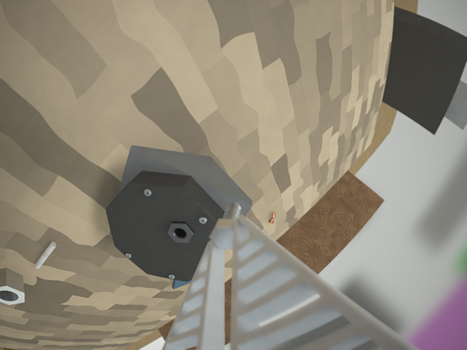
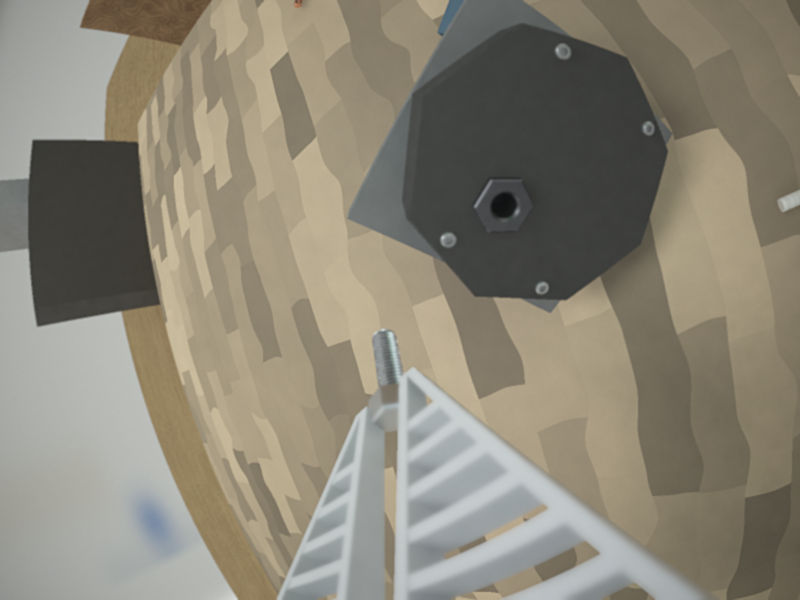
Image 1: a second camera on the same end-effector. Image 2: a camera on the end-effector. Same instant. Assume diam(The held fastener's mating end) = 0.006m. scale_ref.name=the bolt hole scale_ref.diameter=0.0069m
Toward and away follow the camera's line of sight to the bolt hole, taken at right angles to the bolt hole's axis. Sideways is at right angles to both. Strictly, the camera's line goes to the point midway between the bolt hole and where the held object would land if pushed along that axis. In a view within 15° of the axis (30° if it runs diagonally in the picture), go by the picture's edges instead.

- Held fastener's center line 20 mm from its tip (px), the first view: (226, 233)
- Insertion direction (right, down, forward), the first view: [0.06, -0.38, 0.92]
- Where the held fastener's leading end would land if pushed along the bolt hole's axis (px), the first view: (235, 192)

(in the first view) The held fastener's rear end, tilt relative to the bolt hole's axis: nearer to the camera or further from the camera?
Nearer
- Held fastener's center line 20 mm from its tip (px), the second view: (395, 404)
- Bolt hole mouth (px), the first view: (179, 233)
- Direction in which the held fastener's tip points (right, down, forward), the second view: [-0.15, -0.61, 0.78]
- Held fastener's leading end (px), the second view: (383, 337)

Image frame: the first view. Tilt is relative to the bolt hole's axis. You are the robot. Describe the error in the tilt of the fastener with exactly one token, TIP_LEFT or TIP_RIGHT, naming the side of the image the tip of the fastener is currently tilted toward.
TIP_RIGHT

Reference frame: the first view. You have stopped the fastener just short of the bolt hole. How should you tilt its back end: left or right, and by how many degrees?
Right, 6°
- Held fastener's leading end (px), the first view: (233, 208)

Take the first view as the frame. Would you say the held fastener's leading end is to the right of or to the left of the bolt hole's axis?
Right

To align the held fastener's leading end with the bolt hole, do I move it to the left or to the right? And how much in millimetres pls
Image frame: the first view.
Left, 21 mm
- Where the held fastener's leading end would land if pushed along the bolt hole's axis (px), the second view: (381, 304)
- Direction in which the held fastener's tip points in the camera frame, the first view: [0.13, -0.29, 0.95]

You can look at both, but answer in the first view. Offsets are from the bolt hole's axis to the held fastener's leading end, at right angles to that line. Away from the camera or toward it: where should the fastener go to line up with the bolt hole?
Away from it
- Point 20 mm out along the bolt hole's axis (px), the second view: (536, 238)
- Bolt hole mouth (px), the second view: (505, 206)
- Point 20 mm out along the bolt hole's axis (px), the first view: (169, 257)

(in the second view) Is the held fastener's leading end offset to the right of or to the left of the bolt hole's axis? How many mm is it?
Left, 39 mm
